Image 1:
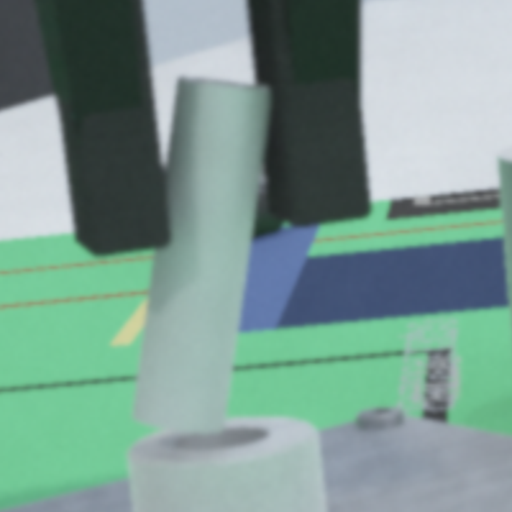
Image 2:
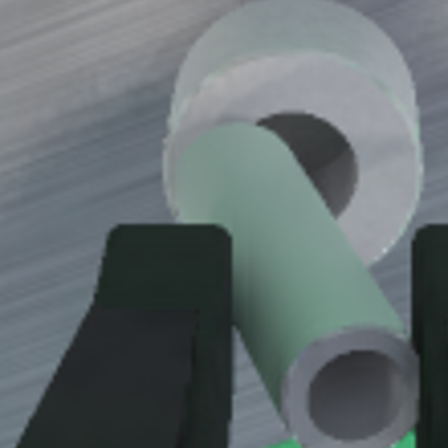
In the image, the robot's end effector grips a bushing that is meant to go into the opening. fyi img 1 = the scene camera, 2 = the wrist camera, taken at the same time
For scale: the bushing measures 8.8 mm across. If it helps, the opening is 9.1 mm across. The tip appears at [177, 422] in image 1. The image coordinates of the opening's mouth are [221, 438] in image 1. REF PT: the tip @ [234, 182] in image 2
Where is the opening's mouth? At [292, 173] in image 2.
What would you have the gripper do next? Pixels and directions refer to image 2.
Tilt the bushing's rear end 14 deg to the left, pivoting on its tip. Shift the bushing 3.9 mm to the right. Then push it straight in.
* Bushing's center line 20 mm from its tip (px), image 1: [207, 211]
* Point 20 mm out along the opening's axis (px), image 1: [197, 228]
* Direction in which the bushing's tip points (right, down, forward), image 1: [-0.13, 0.97, 0.21]
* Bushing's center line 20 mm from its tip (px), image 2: [305, 306]
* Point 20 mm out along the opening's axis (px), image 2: [288, 294]
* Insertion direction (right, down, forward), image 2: [0.00, -0.44, 0.90]
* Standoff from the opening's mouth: 2.1 mm
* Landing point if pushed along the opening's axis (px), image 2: [236, 171]
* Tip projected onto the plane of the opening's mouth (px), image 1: [180, 444]
